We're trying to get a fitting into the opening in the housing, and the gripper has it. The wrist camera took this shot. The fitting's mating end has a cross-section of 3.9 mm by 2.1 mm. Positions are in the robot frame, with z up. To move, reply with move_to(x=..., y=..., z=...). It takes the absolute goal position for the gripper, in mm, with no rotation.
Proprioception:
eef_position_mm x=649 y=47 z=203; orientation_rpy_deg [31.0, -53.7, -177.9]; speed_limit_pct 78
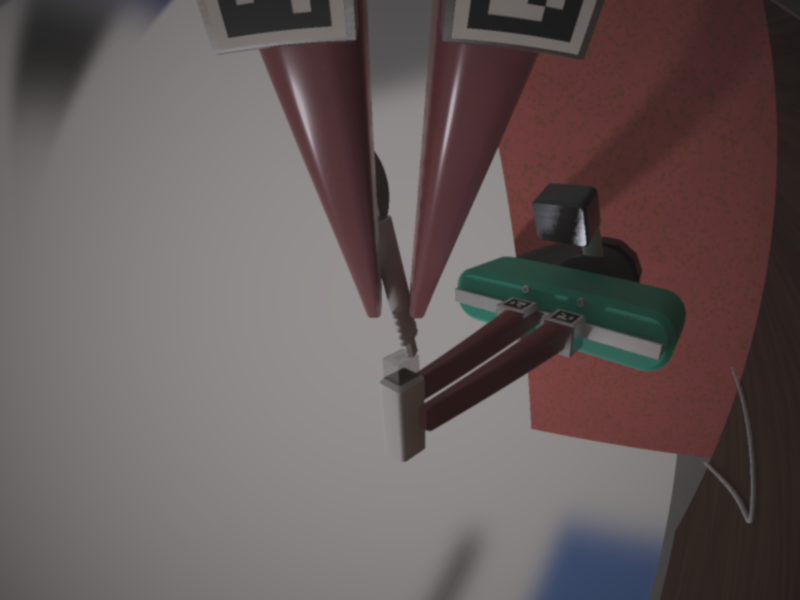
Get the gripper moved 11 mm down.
move_to(x=649, y=47, z=192)
